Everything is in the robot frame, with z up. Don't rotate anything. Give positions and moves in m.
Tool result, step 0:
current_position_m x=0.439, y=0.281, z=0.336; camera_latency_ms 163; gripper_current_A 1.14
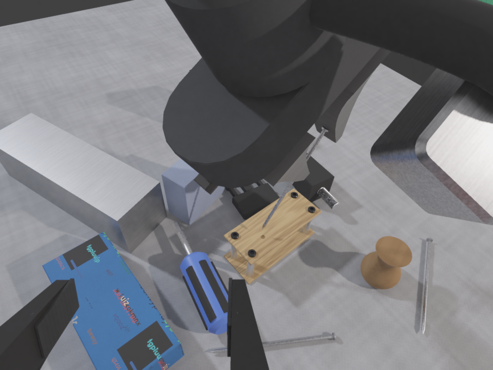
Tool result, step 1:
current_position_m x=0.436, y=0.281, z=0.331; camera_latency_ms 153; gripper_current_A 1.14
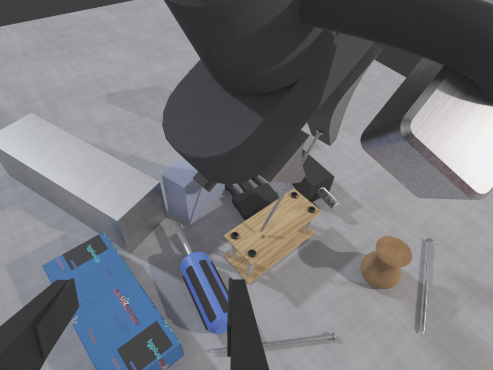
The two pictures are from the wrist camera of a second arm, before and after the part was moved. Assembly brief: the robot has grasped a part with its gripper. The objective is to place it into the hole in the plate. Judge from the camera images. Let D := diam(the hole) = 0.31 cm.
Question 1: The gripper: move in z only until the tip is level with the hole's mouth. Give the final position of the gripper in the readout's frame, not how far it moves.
x=0.436, y=0.281, z=0.329
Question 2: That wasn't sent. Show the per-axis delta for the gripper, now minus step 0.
x=-0.003, y=0.000, z=-0.005
